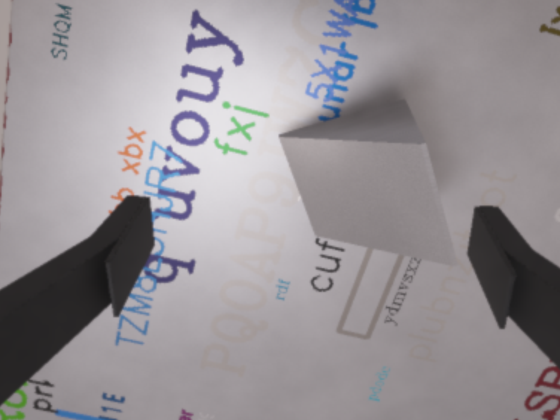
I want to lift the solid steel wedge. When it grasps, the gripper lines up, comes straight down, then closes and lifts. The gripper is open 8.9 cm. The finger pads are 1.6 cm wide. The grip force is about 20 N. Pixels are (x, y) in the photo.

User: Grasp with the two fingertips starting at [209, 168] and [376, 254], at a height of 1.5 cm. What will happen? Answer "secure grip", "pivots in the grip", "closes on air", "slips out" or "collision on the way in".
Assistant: slips out
